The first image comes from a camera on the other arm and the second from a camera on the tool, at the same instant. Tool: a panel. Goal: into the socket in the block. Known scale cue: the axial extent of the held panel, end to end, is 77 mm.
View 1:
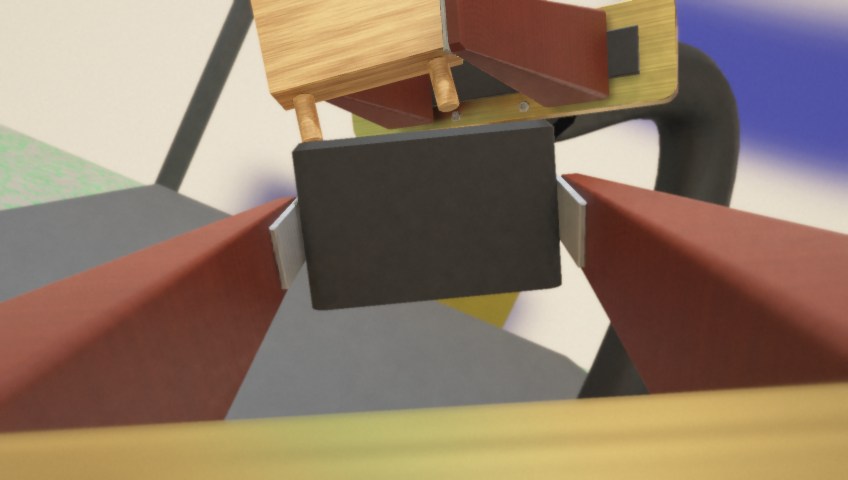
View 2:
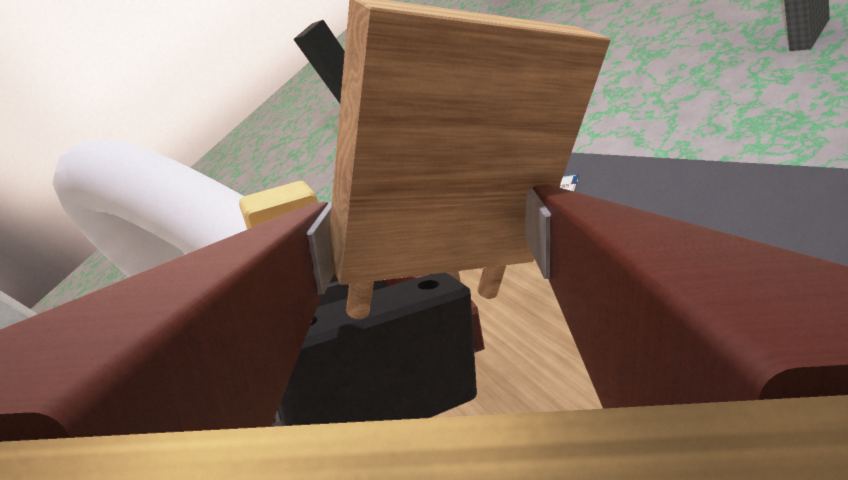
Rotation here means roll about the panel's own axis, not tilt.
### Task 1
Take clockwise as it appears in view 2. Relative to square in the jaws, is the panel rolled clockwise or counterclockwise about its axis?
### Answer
Counterclockwise

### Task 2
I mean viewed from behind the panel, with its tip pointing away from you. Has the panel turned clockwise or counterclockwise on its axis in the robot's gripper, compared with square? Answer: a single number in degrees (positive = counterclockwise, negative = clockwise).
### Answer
24

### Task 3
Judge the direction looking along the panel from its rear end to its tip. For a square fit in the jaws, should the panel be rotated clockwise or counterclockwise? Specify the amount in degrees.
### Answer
24° clockwise

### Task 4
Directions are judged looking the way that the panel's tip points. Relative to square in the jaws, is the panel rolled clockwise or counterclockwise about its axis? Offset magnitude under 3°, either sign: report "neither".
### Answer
Counterclockwise
